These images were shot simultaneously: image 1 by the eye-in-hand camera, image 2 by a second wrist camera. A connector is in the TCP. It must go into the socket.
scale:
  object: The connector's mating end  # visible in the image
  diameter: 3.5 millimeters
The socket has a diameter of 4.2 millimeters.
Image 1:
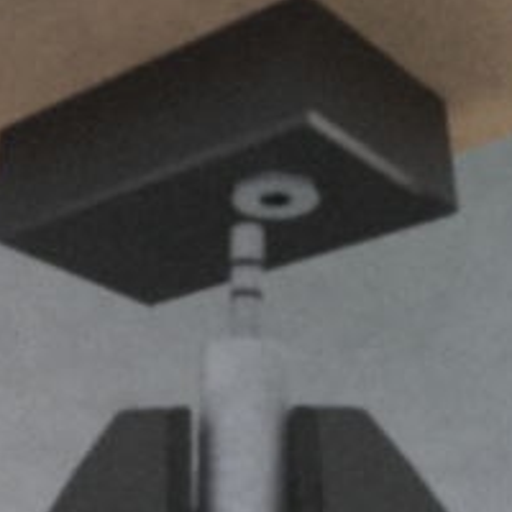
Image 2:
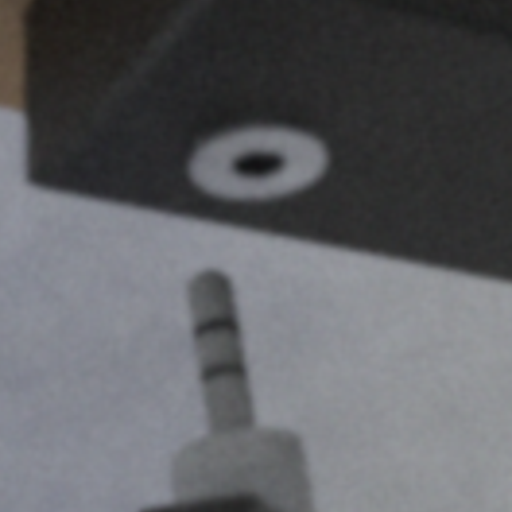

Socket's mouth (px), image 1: (275, 199)
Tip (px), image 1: (247, 226)
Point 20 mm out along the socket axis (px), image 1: (281, 362)
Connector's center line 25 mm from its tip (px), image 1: (243, 455)
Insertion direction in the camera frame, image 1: [0.01, -0.86, 0.51]
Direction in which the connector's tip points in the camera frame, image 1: [0.04, -0.89, 0.45]
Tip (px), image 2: (207, 277)
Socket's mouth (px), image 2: (258, 164)
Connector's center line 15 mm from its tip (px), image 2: (238, 467)
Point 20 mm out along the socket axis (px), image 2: (284, 416)
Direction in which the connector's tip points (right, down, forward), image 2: [-0.13, -0.83, 0.53]
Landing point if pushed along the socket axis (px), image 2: (201, 203)
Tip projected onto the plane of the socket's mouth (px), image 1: (246, 176)

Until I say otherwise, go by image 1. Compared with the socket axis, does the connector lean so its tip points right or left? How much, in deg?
Right, 2.1°

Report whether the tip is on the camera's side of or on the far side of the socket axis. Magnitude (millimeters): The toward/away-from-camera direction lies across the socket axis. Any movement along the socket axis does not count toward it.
Camera's side, 6 mm

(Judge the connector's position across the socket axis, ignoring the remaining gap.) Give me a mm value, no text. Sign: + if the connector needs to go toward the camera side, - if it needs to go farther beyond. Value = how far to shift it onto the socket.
-6

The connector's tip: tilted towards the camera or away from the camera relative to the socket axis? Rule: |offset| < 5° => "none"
none

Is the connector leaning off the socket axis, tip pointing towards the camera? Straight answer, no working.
Yes

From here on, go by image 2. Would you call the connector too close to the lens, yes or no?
No

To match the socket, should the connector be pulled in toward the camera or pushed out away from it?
Pulled in
